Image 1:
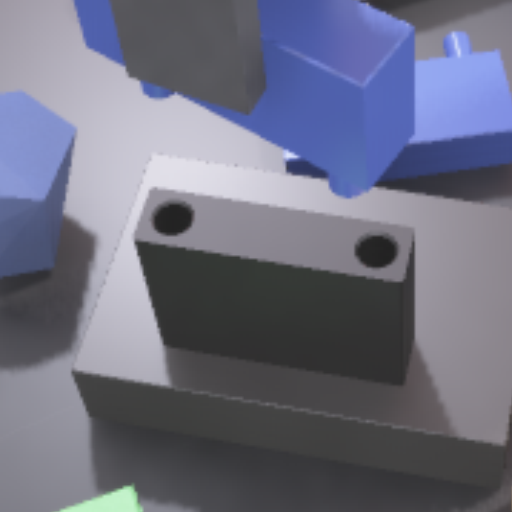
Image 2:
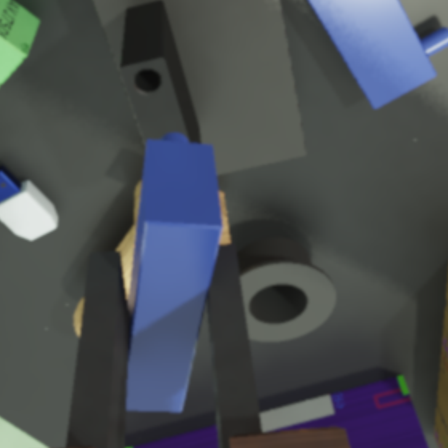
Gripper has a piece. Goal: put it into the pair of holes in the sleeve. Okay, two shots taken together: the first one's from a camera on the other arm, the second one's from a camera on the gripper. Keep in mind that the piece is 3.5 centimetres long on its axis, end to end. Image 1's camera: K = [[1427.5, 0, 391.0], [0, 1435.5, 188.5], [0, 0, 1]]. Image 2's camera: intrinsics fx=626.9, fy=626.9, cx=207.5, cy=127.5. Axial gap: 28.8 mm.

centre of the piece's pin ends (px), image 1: (252, 133)
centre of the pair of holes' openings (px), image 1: (273, 233)
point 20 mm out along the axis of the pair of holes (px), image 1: (264, 164)
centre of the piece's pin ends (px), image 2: (164, 207)
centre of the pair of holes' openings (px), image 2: (166, 139)
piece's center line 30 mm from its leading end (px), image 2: (165, 310)
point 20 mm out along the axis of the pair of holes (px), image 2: (167, 186)
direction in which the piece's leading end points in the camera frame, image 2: [-0.07, -0.56, 0.83]
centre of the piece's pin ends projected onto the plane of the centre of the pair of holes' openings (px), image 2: (163, 137)
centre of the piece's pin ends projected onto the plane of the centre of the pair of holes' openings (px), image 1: (267, 235)
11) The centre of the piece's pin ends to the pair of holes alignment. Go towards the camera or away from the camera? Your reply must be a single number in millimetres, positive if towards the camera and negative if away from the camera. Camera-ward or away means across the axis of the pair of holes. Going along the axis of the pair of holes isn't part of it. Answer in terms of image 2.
-0.8
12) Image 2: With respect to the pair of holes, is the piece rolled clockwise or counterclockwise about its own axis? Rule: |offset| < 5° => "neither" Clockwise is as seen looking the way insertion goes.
clockwise
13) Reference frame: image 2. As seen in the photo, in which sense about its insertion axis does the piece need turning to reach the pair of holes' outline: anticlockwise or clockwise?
anticlockwise
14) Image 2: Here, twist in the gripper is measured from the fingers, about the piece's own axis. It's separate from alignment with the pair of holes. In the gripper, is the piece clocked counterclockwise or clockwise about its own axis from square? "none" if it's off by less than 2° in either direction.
clockwise
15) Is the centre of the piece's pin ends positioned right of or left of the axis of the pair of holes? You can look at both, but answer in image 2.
left
